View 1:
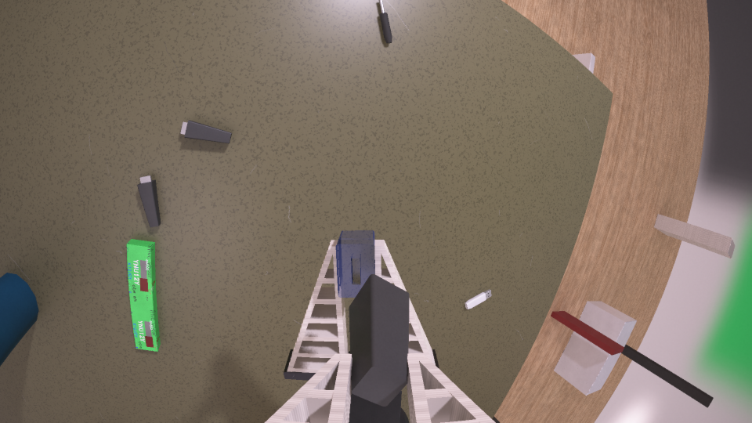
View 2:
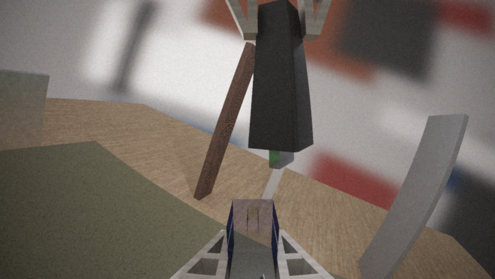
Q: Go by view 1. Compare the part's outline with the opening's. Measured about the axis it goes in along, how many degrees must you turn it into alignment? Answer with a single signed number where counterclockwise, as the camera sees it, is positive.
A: +32 degrees
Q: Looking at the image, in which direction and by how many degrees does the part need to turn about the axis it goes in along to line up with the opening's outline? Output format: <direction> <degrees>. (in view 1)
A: counterclockwise 32
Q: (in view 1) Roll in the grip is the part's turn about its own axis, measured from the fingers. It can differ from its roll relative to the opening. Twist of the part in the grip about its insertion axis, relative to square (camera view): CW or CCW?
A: CW
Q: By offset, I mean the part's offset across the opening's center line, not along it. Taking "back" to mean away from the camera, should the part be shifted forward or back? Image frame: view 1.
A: forward
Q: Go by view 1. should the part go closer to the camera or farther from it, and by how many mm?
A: closer to the camera, 1.7 mm
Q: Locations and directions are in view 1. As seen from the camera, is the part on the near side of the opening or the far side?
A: far
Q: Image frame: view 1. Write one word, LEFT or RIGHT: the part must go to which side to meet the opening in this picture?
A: LEFT
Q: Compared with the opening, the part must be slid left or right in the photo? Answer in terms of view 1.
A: Left
